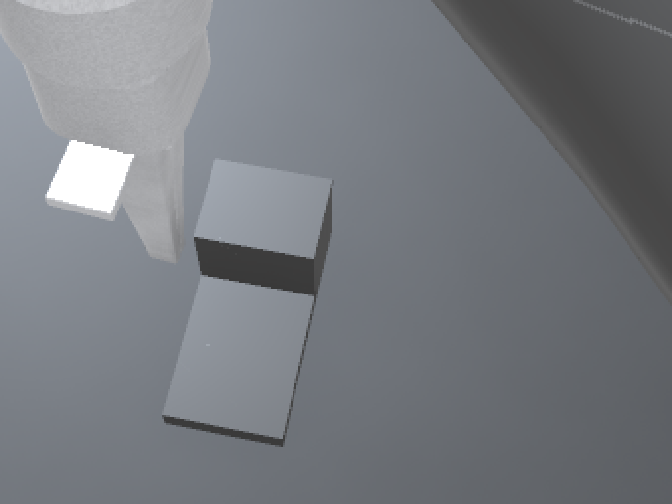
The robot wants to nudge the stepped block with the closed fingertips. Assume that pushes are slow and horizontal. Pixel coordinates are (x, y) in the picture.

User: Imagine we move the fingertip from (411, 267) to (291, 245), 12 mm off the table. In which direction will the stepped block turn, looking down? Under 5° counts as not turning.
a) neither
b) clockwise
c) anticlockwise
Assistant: c
